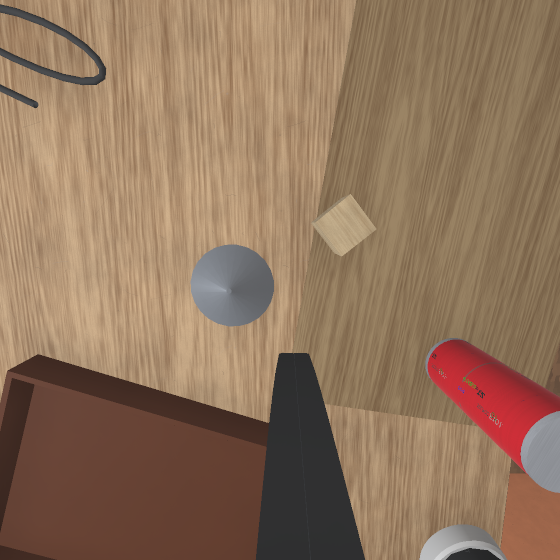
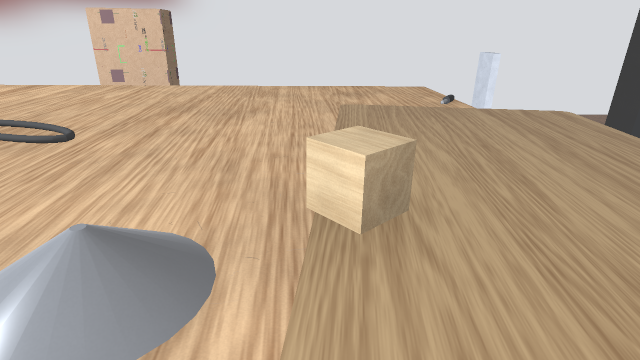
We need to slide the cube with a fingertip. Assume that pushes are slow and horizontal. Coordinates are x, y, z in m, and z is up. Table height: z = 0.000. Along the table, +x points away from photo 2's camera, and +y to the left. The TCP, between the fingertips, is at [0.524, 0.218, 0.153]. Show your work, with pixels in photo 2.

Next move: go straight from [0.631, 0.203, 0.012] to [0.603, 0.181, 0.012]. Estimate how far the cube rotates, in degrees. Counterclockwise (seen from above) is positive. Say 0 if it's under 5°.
Center of mass: [359, 174]
Path: [301, 160] to [340, 178]
The line of the push goes through the center of mass.
That leaves almost no lever to turn it.
Answer: 0
